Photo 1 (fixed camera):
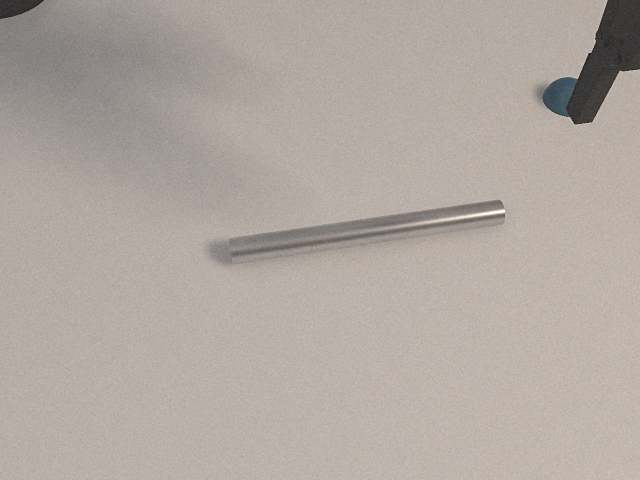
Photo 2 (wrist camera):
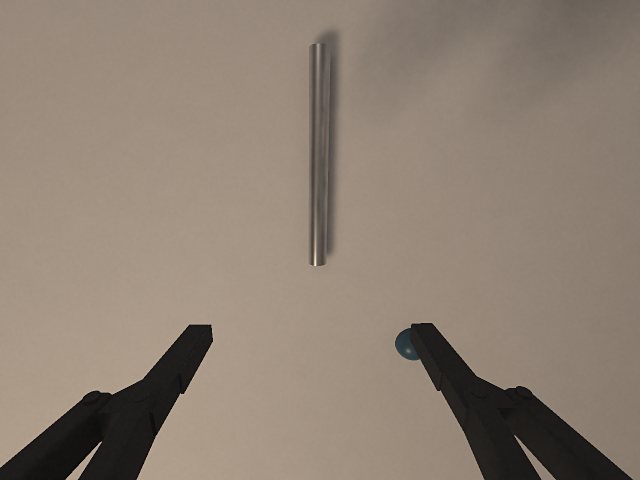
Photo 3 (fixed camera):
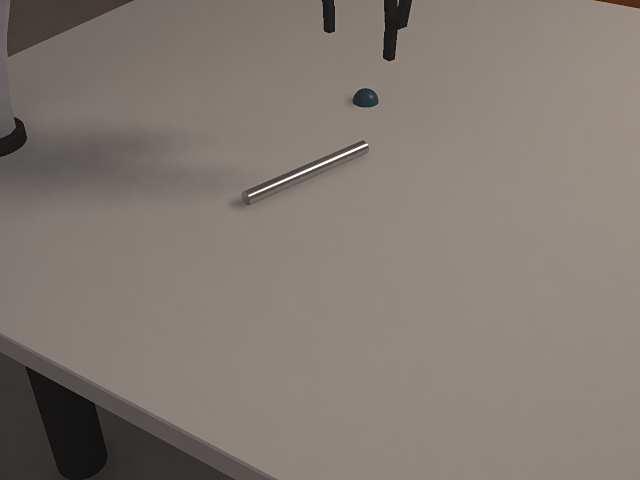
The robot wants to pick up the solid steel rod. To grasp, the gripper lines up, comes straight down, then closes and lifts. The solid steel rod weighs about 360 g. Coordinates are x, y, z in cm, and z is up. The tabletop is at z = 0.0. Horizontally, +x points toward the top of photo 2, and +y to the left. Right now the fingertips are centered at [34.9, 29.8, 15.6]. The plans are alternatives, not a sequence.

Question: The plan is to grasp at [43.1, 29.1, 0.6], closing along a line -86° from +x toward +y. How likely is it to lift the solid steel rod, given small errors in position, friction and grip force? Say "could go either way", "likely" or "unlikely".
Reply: likely

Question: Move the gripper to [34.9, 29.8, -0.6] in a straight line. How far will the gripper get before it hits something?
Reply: About 15.7 cm

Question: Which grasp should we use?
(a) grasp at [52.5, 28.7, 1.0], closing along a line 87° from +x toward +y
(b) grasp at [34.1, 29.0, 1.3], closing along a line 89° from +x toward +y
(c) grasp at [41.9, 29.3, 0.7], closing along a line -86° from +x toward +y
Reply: (c)

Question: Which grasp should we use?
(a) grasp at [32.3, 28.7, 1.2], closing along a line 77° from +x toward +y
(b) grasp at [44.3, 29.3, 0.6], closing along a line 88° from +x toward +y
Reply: (b)

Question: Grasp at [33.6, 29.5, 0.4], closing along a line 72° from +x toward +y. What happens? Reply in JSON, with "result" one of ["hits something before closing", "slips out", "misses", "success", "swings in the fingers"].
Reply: {"result": "swings in the fingers"}

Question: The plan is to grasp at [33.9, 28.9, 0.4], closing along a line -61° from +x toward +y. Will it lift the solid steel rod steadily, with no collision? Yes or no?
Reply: No
